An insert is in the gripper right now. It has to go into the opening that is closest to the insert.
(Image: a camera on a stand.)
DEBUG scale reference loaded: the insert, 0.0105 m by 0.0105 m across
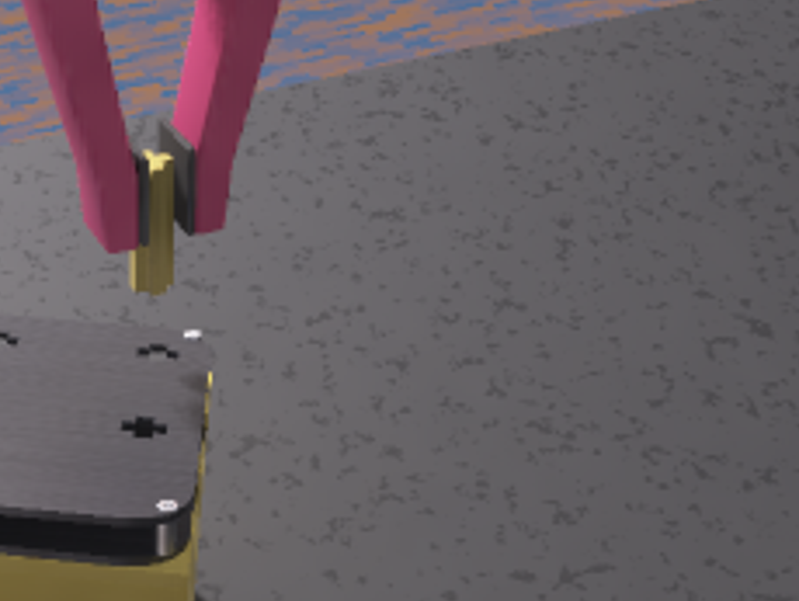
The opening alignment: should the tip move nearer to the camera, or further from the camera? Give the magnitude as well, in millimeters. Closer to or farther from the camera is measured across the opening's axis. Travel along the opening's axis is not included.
Hard to tell from this view: somewhere between 4 mm nearer and 6 mm further. A closer look or another angle would help.
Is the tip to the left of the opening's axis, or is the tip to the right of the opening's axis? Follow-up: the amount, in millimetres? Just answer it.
left, 3 mm
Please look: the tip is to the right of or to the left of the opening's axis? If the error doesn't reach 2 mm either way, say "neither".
left
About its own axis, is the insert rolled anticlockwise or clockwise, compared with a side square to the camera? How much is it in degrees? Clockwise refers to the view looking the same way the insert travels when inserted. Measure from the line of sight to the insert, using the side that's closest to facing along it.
Hard to tell from this view: somewhere between 7.0 deg anticlockwise and 48.0 deg anticlockwise. A closer look or another angle would help.
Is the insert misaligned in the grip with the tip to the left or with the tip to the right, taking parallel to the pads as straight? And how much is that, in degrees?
0.0 deg
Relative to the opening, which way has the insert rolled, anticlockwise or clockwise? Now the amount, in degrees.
Unclear from this view: somewhere between 5.0 deg anticlockwise and 46.0 deg anticlockwise. I'd look again from closer, or from another side.
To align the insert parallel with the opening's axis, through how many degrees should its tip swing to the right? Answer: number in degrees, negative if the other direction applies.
-3.2
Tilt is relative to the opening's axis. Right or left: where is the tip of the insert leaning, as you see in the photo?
right
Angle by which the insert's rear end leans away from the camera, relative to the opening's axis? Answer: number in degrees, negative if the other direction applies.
-9.3
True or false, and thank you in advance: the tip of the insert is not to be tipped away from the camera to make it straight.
True
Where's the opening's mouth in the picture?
(158, 353)
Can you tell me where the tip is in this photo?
(151, 286)
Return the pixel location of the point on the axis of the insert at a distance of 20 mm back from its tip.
(151, 220)
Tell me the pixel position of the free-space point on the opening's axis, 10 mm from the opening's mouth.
(160, 319)
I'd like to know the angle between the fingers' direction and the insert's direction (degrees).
0.0 deg
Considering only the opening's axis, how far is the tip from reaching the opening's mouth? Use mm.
21 mm
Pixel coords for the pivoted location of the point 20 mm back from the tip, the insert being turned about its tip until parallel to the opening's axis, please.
(156, 215)
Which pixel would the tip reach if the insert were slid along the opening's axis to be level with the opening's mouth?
(147, 356)
